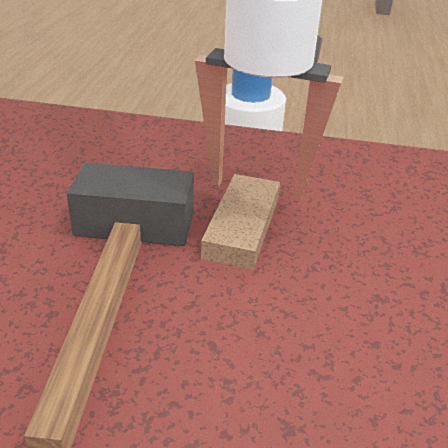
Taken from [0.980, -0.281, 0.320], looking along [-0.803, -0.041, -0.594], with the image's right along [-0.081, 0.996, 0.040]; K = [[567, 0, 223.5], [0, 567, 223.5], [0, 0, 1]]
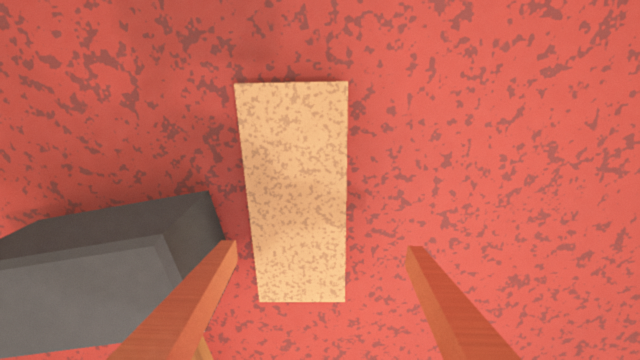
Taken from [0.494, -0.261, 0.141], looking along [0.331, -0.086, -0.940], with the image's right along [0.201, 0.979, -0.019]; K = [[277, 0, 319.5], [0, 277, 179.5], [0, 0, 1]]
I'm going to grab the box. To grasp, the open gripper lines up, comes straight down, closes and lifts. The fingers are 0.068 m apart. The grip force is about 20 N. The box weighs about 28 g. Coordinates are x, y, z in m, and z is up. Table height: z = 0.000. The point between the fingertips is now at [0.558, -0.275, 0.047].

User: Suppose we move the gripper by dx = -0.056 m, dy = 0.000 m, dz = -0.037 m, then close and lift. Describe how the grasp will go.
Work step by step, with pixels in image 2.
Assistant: Open fingertips: [225, 100] and [372, 104]
Their height above the table: 0.009 m
Way in: clear.
The fingers overlap it by 0.011 m from their tips.
Width at the pads: 0.046 m
Once gripped, the pads press on it head-on.
Weight: about 28 g
Center of mass: [299, 199], 0.048 m horizontally from the middle of where it's gripped
The pads can hold that.
Answer: It's held firmly, and lifts cleanly.

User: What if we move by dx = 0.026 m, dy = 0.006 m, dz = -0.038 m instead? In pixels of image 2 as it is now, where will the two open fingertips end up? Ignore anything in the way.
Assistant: [281, 248] and [402, 251]

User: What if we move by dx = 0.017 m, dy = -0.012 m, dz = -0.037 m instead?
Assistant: [245, 240] and [369, 243]

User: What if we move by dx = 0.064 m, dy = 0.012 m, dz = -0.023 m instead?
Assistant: [305, 319] and [428, 323]

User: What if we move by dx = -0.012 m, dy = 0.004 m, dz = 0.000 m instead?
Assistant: [236, 223] and [412, 228]

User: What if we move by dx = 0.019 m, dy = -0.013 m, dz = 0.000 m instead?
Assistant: [222, 291] and [380, 296]

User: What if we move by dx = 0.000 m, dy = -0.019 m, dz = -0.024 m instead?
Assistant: [215, 227] and [353, 231]

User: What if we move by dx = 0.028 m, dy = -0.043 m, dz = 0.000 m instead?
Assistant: [163, 318] and [314, 322]
